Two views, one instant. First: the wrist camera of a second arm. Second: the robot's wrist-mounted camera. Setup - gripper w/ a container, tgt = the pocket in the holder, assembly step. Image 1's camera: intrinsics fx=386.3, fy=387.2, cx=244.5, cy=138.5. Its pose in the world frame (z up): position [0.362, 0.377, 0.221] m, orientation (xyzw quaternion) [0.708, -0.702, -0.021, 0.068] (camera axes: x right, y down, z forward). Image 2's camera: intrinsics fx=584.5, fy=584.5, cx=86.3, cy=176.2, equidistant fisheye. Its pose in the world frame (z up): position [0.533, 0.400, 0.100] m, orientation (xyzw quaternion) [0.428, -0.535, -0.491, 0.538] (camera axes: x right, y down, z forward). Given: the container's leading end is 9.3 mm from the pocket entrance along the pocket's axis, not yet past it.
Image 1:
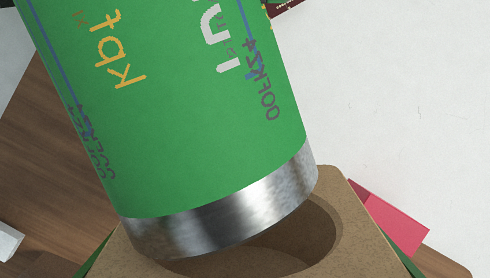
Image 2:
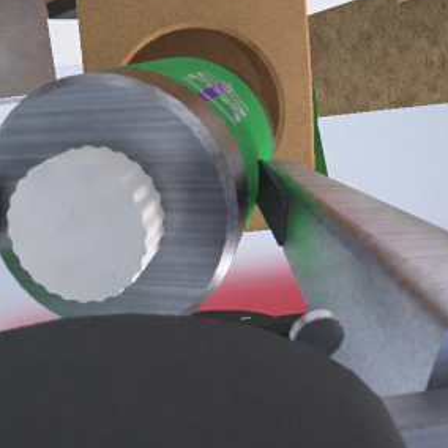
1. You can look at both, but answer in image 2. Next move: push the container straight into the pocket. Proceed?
No. Swing the container's rear end 19 deg right, pivoting on its leading end. Shift the container 2.9 mm right and 8.0 mm toward the top of the picture. Then push it straight in.

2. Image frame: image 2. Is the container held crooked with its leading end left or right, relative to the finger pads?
Right
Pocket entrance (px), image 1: (239, 218)
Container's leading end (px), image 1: (226, 202)
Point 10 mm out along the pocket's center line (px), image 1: (238, 190)
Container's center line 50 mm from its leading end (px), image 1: (162, 44)
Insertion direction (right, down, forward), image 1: [0.01, 0.96, 0.28]
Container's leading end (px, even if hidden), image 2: (191, 139)
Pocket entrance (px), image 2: (197, 113)
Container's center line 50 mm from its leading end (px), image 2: (152, 171)
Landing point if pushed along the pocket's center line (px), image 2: (189, 135)
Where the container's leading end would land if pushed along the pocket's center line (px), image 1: (227, 230)
